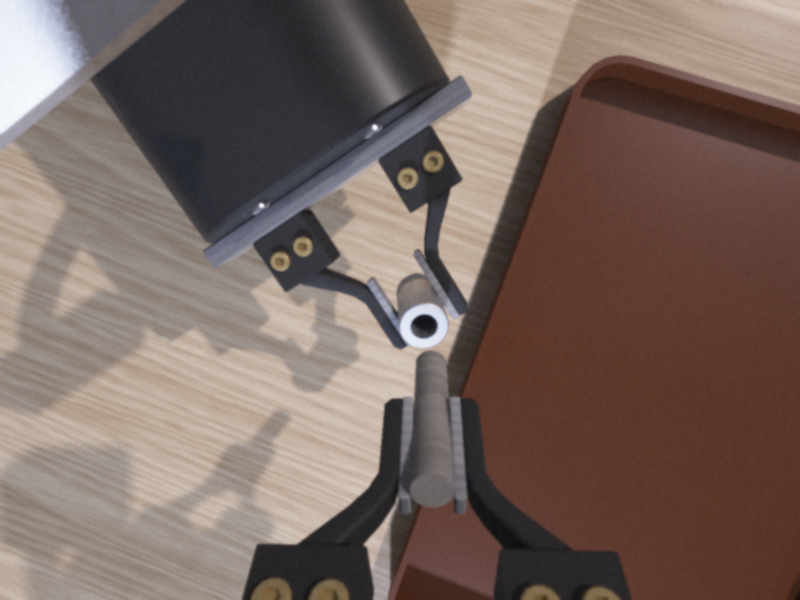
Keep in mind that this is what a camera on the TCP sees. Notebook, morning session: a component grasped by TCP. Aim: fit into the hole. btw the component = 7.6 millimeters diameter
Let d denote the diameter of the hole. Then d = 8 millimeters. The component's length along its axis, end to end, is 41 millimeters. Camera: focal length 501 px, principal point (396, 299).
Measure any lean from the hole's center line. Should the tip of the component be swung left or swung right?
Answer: It should be swung left.
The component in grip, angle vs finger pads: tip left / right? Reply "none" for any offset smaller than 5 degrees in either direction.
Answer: none
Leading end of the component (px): (430, 363)
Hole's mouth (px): (424, 326)
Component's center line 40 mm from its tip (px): (432, 484)
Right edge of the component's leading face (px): (446, 361)
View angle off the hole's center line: 27 degrees
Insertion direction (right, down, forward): [-0.03, -0.40, 0.92]
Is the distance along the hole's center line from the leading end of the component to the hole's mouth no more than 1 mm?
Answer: No
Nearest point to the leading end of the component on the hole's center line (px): (430, 363)
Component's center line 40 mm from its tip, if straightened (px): (453, 483)
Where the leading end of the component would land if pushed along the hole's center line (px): (424, 326)
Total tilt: 5 degrees
